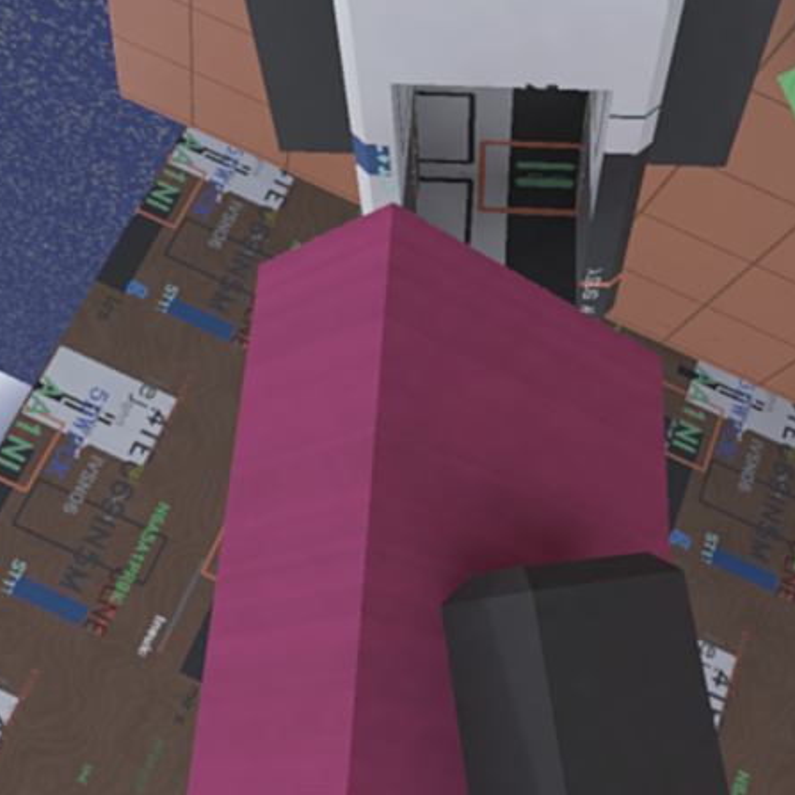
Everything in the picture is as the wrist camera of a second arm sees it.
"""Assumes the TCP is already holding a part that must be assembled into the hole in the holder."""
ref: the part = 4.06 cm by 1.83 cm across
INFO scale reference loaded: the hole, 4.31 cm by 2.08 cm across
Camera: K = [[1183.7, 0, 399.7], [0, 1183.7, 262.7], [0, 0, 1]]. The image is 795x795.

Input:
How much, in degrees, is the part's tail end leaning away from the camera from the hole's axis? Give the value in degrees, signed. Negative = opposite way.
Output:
2.0
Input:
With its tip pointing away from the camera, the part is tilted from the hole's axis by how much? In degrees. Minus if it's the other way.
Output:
-2.0
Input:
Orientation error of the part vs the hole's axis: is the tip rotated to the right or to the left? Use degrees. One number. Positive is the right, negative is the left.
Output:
-0.8
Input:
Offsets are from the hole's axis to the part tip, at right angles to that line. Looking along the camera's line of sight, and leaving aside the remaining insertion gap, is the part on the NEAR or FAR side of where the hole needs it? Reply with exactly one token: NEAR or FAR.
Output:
NEAR
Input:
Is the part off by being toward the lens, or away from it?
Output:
Toward the lens, 2 mm.
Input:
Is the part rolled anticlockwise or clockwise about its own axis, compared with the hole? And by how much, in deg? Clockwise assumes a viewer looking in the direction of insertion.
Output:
42.1 degrees anticlockwise
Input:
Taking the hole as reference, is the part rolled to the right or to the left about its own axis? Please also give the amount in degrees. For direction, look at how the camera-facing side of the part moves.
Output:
42.1 degrees left
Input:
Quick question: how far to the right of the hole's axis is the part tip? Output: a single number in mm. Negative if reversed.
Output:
-2
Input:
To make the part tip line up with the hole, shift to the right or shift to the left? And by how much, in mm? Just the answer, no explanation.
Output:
2 mm right
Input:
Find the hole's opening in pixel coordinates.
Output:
[495, 213]
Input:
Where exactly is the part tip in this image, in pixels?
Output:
[470, 310]
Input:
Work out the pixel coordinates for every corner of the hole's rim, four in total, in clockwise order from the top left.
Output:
[390, 83], [613, 90], [576, 311], [408, 303]
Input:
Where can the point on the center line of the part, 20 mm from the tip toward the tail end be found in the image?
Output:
[463, 501]
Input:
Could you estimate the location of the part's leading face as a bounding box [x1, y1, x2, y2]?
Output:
[259, 198, 660, 392]
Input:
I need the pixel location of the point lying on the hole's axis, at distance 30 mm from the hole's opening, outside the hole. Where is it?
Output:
[484, 474]
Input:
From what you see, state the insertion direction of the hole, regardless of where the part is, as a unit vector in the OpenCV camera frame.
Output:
[0.08, -0.86, 0.51]
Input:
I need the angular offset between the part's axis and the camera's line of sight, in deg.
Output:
63.6
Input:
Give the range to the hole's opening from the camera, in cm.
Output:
12.9 cm
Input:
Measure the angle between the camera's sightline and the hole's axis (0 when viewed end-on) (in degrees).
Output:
56.9
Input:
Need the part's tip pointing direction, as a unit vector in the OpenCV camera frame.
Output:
[0.06, -0.88, 0.48]
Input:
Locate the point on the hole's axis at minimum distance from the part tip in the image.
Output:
[491, 320]
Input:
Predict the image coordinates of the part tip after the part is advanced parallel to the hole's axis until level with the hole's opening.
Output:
[476, 202]
